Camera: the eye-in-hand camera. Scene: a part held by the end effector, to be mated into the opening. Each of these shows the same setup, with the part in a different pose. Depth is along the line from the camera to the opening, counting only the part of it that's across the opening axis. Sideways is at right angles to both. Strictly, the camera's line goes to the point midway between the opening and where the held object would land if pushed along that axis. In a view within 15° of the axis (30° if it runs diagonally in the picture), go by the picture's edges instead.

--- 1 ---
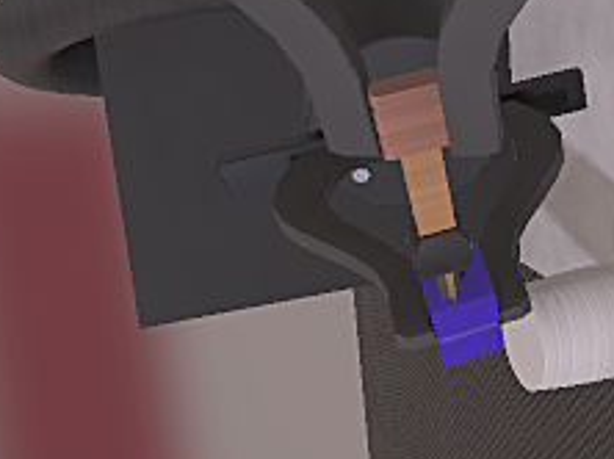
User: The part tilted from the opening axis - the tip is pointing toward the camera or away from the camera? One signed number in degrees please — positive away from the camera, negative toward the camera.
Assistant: -2
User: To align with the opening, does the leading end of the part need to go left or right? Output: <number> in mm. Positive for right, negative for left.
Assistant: 1.4

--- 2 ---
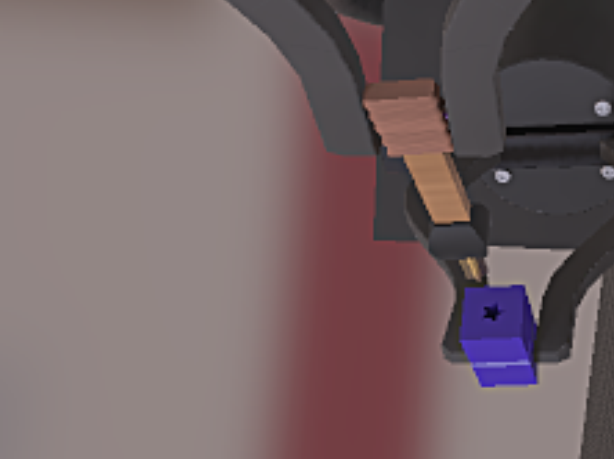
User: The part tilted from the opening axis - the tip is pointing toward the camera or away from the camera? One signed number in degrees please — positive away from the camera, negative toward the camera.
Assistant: 3
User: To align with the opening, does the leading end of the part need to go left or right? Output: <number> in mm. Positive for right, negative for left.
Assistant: 0.0

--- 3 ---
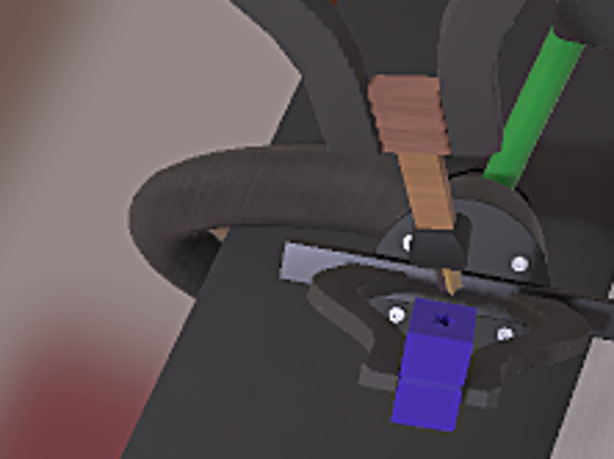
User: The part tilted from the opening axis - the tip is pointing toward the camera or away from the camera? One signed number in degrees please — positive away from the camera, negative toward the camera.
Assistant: 28

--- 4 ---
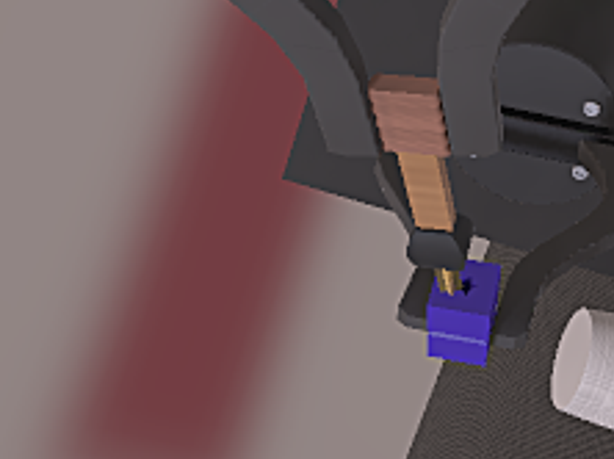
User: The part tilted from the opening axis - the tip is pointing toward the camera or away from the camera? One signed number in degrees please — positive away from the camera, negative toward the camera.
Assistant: -1
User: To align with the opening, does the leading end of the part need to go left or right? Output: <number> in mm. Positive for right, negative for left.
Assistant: 2.8

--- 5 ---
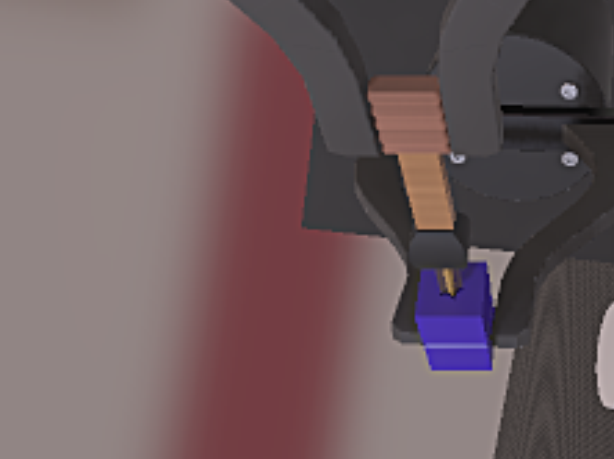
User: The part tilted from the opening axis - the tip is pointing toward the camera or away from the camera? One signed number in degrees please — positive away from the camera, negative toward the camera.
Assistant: 0
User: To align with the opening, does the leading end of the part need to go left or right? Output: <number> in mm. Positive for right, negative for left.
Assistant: 0.0

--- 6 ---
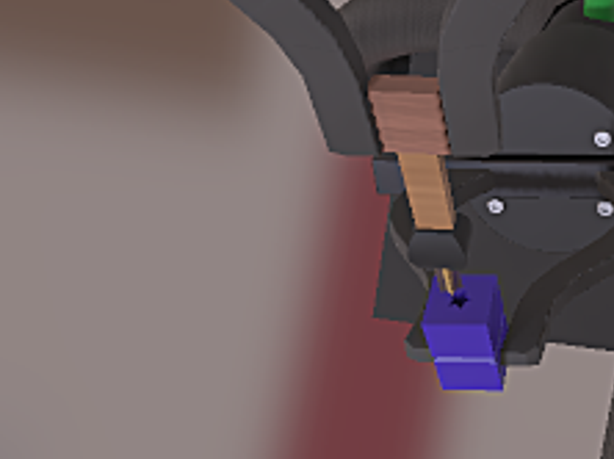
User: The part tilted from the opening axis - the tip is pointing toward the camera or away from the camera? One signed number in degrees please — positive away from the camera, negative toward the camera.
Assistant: 9
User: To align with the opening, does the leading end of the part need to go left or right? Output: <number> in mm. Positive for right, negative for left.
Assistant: 1.0

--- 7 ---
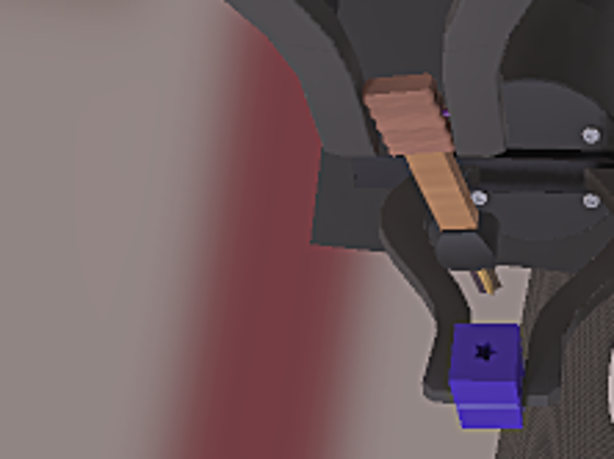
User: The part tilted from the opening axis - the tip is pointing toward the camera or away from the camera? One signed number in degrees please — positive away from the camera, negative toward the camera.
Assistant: -3
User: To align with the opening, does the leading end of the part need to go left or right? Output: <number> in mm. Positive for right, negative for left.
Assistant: -3.3

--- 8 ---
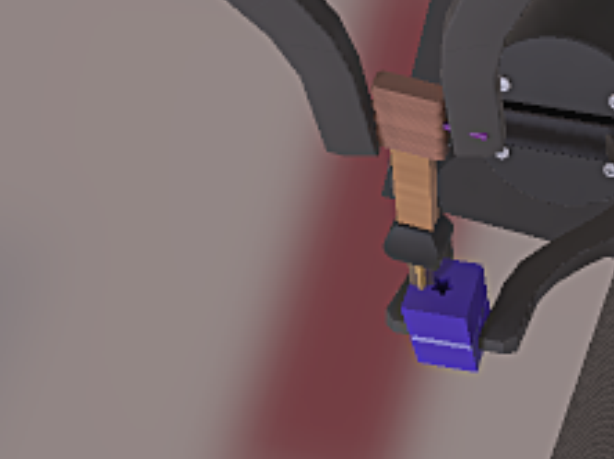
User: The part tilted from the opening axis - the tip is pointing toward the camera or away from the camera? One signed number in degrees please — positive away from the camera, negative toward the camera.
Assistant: 3
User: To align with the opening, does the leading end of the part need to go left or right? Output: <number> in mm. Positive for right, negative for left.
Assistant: 3.6
